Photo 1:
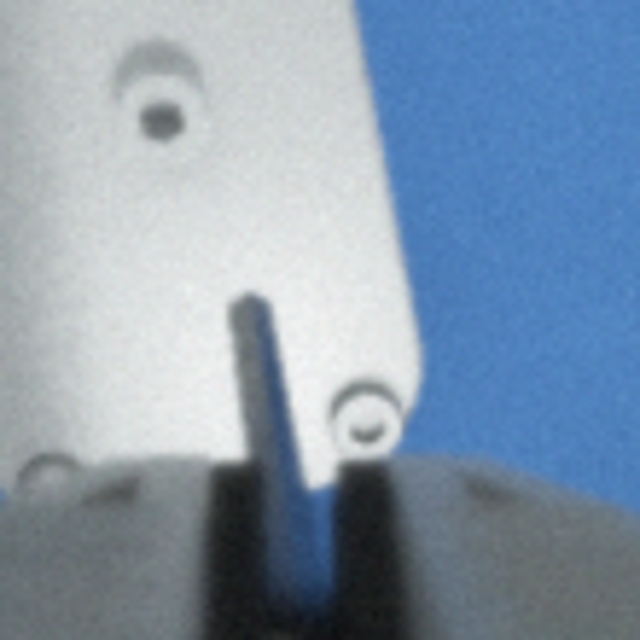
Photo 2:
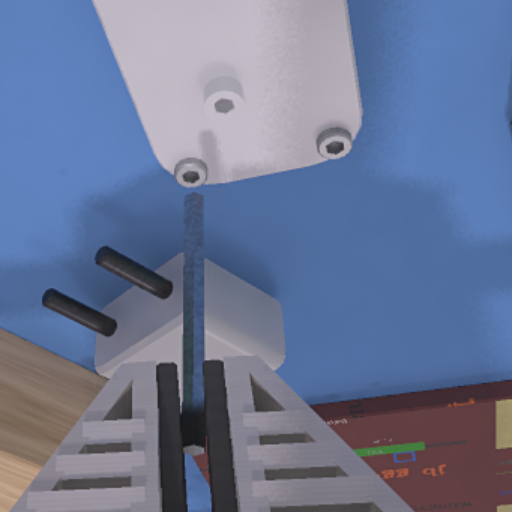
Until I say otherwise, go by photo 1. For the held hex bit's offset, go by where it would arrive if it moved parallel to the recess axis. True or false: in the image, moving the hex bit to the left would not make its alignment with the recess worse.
True

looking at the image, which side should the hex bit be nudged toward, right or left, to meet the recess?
left

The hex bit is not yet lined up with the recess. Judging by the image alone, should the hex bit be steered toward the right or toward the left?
Toward the left

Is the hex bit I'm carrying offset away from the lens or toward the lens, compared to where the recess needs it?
It's offset away from the lens.

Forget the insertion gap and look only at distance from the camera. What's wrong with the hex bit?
Too far from the camera.

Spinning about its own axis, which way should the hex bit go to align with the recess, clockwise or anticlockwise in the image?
It should go anticlockwise.

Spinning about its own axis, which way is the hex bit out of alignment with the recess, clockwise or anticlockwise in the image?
It's out clockwise.
